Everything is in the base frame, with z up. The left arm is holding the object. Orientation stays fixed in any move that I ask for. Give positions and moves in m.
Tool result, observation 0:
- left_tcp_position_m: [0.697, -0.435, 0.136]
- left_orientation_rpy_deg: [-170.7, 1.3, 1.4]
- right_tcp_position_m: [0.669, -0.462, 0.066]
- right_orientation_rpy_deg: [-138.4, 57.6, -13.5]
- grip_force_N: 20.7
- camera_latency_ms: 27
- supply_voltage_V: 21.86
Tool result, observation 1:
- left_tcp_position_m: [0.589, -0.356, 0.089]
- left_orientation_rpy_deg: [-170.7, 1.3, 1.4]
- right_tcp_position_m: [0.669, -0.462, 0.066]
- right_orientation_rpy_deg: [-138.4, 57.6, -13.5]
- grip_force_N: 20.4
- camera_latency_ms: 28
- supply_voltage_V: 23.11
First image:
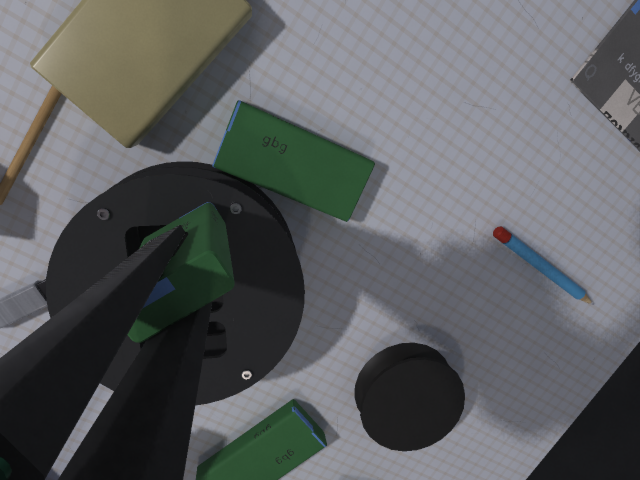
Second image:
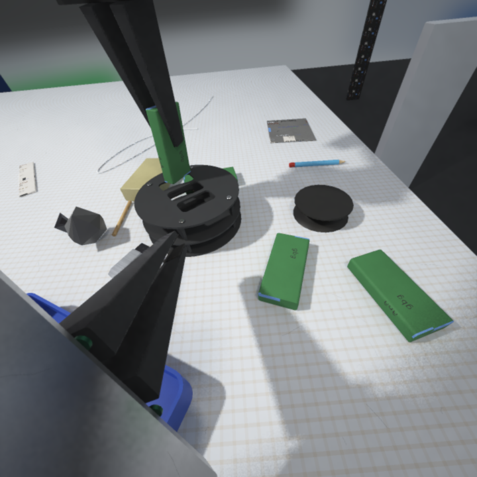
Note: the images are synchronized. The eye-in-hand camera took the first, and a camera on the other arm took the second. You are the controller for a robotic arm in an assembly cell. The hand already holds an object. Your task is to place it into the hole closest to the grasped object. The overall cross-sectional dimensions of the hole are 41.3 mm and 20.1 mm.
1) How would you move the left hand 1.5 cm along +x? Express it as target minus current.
[0.015, 0.000, 0.000]

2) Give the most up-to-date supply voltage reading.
23.11 V
